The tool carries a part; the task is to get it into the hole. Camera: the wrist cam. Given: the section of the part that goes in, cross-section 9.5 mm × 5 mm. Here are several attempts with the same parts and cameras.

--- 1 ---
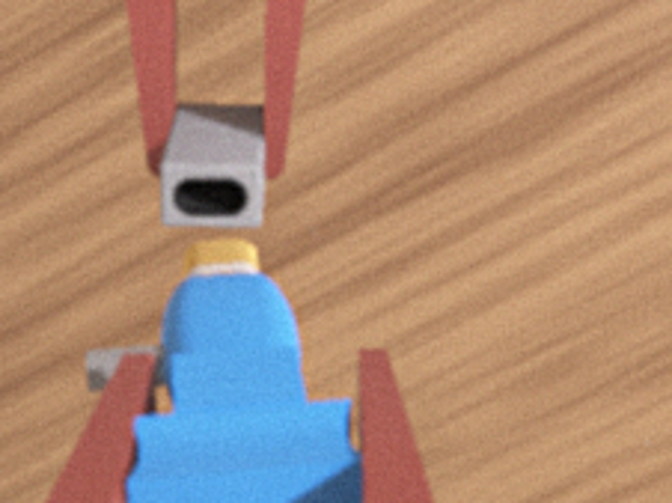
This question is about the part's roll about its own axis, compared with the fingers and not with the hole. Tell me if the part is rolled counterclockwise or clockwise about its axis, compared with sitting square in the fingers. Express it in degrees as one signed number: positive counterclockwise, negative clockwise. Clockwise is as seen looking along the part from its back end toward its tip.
0
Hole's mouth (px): [210, 197]

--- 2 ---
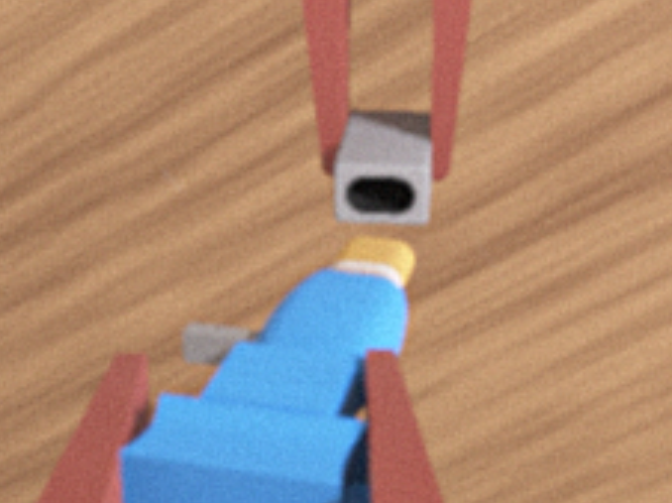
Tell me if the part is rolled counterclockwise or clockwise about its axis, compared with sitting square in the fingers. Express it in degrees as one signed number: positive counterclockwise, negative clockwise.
0
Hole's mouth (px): [380, 195]

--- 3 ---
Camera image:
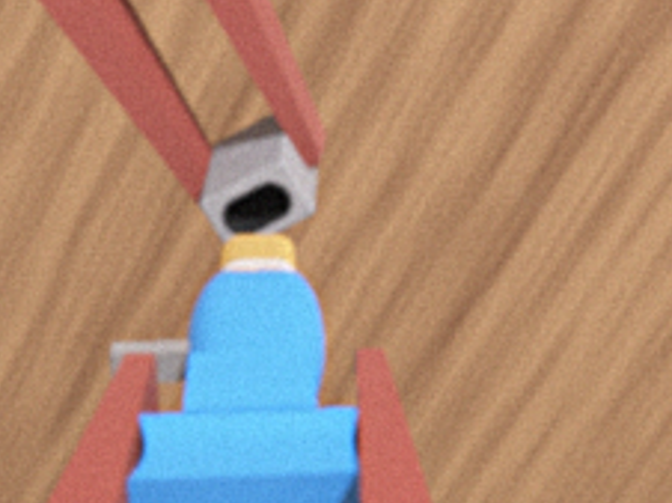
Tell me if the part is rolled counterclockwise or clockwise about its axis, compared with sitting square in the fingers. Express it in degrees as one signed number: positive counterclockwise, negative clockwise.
0
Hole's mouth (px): [257, 209]

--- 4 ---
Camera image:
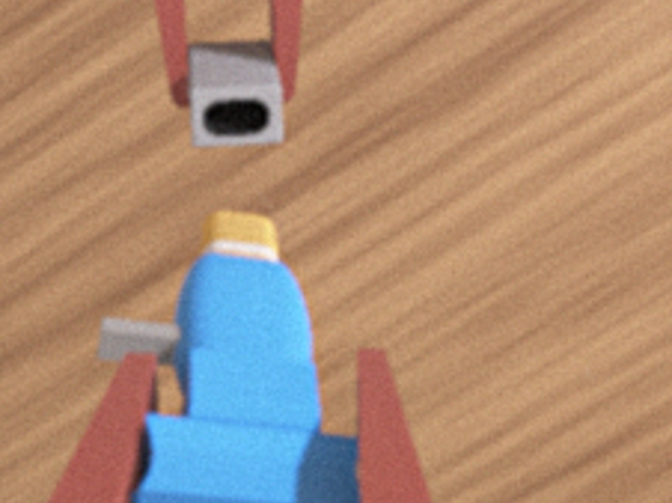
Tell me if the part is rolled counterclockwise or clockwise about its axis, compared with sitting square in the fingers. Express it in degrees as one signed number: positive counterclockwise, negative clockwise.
-12
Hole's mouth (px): [236, 117]

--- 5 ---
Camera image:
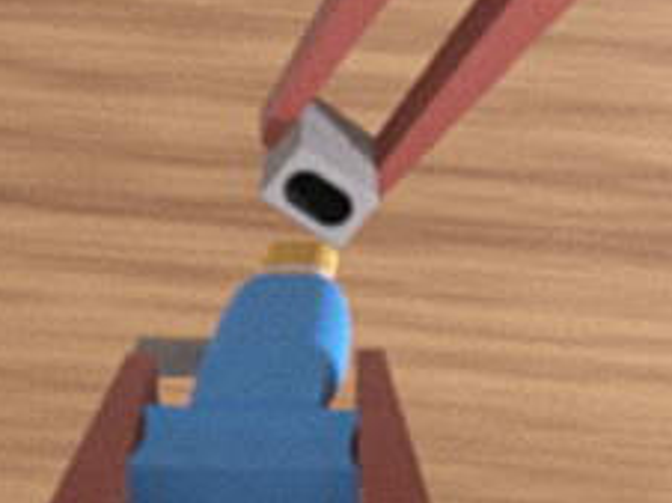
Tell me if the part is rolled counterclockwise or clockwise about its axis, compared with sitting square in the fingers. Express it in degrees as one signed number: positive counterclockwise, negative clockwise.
0
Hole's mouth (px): [318, 198]

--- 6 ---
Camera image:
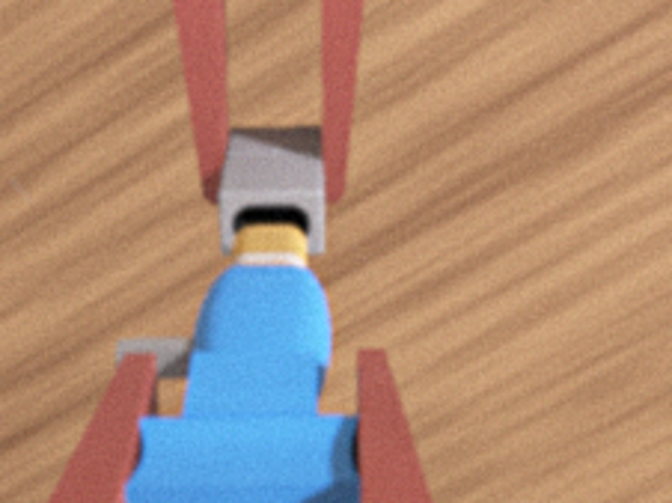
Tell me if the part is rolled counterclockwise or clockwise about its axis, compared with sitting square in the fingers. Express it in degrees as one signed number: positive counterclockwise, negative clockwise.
0
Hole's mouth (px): [271, 224]

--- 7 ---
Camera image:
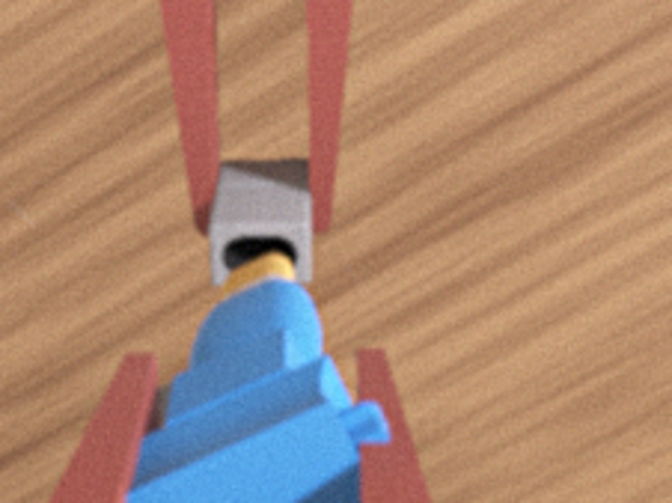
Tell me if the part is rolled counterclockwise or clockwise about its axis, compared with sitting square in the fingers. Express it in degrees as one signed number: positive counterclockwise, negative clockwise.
24
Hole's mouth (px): [259, 255]

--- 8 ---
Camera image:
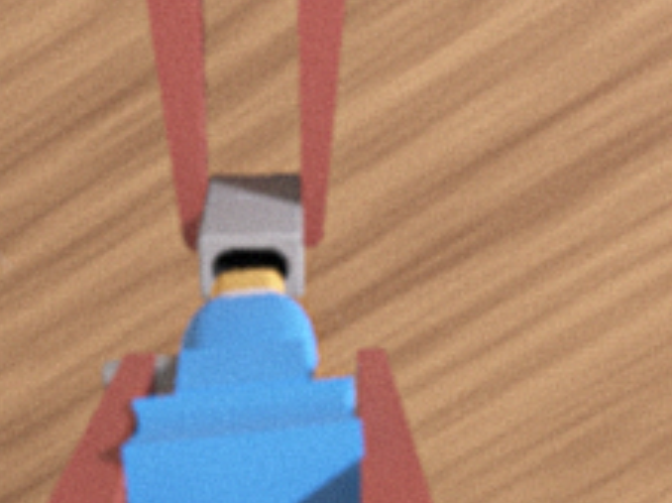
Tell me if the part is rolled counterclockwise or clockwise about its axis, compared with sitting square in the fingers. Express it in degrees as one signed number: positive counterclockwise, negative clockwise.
4
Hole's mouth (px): [250, 268]
